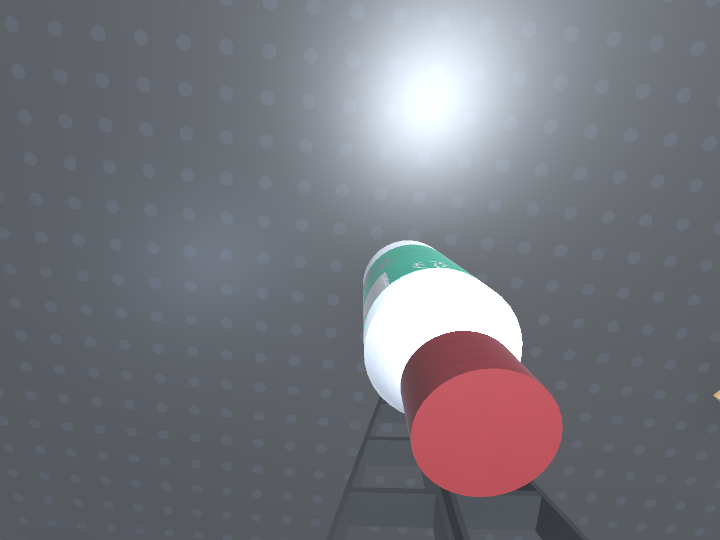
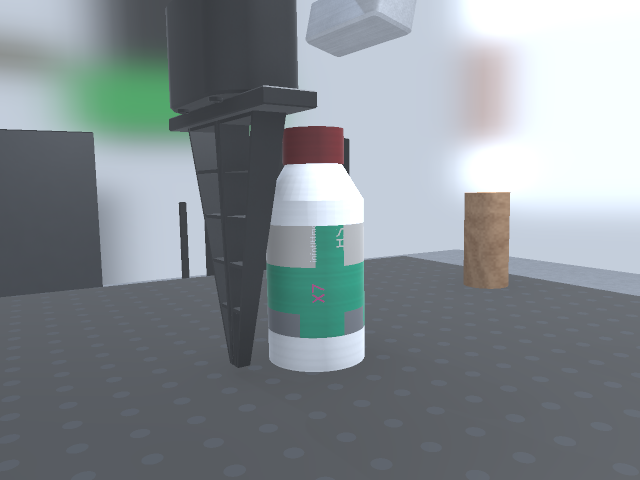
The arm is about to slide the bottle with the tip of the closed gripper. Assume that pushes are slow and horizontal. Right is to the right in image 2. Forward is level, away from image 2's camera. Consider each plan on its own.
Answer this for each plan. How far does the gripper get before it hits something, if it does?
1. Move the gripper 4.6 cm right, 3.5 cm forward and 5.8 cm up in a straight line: About 1.8 cm
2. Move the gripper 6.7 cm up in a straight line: All the way
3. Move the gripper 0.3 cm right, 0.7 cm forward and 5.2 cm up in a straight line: All the way
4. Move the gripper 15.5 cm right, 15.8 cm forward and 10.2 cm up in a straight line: About 1.3 cm
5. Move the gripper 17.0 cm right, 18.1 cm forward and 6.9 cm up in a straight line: About 1.3 cm
